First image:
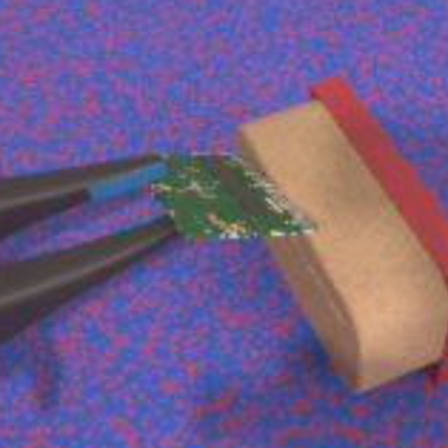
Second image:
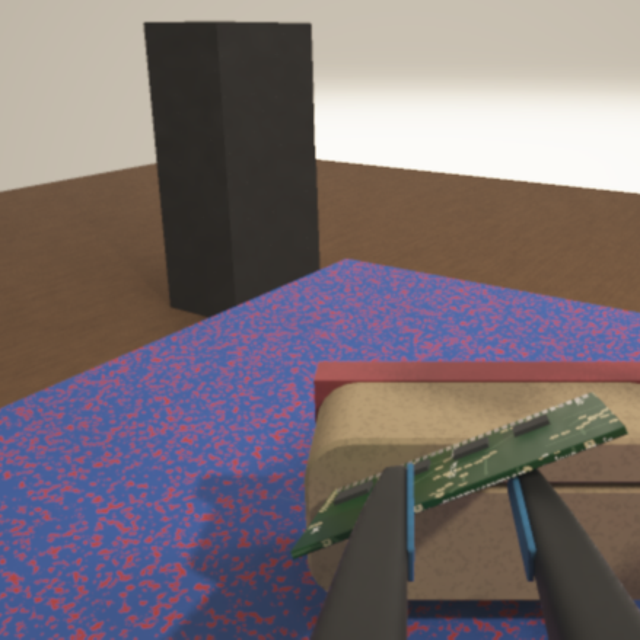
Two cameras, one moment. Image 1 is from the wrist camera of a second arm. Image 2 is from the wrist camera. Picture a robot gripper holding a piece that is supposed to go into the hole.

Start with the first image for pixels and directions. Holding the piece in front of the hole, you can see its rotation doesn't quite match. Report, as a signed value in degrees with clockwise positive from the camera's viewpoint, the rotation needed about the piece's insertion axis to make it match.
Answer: +23 degrees
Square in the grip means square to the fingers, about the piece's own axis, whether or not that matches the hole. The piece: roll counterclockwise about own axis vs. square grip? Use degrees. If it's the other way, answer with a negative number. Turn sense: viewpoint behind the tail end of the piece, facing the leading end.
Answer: 22
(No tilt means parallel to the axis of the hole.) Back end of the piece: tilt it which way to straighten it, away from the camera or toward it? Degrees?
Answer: Away from the camera, 11°
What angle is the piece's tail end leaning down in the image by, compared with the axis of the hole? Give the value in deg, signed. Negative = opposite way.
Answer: -16
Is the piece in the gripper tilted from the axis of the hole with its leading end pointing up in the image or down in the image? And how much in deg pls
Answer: Down, 16°
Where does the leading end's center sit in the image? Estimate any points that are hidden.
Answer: x=273, y=188
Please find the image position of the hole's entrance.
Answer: x=297, y=244
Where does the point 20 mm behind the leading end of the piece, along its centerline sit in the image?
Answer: x=215, y=190
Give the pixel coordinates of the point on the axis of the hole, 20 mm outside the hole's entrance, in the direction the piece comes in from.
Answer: x=240, y=266
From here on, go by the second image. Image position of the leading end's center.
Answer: x=462, y=444
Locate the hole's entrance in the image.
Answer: x=524, y=487
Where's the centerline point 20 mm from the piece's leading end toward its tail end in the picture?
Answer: x=459, y=466
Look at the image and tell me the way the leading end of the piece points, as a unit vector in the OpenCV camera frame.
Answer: [0.10, 0.04, 0.99]
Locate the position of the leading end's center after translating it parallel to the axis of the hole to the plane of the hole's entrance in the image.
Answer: x=462, y=442
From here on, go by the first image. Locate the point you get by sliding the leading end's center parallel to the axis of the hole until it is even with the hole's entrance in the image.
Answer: x=276, y=187
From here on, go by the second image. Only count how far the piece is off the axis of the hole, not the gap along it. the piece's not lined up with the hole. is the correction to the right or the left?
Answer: to the right
